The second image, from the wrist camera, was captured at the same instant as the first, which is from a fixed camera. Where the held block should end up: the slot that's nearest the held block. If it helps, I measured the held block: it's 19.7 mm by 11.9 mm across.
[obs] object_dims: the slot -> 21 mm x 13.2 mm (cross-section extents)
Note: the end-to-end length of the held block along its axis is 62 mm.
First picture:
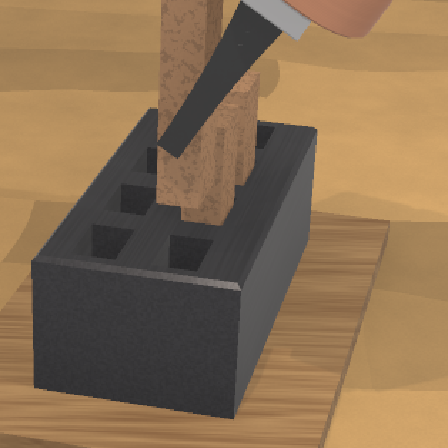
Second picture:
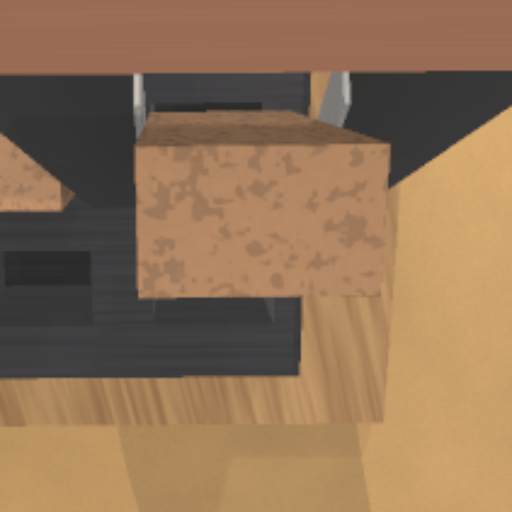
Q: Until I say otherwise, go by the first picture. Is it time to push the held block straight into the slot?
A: Yes. It's lined up and straight, so slide it straight in.

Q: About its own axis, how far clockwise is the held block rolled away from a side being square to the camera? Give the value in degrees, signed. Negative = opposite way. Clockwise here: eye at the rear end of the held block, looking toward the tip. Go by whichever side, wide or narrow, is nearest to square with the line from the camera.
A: 13
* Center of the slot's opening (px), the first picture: (183, 252)
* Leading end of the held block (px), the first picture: (185, 192)
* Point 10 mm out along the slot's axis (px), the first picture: (184, 220)
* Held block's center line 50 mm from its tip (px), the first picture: (192, 16)
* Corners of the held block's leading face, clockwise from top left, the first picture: (173, 176), (214, 181), (198, 209), (156, 203)
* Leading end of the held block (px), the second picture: (219, 154)
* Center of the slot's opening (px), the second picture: (214, 145)
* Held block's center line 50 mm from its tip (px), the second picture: (248, 202)
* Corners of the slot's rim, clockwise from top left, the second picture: (149, 103), (280, 102), (277, 186), (151, 187)
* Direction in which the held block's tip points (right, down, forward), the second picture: [-0.01, -0.32, 0.95]
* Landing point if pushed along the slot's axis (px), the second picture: (214, 144)
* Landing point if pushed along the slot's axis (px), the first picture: (183, 252)
